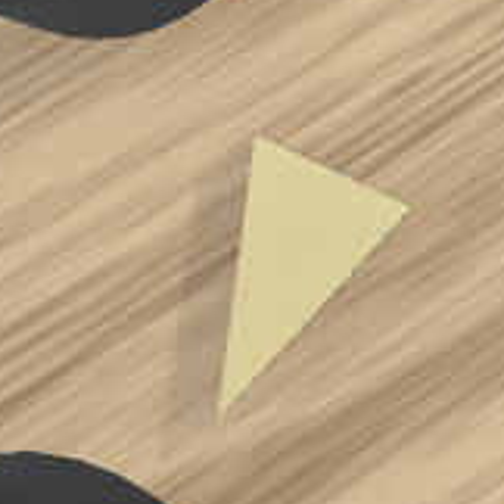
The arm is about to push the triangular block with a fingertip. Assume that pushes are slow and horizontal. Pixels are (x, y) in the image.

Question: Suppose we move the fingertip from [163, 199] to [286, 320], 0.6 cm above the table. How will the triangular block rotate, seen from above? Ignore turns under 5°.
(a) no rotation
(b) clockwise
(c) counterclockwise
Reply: c
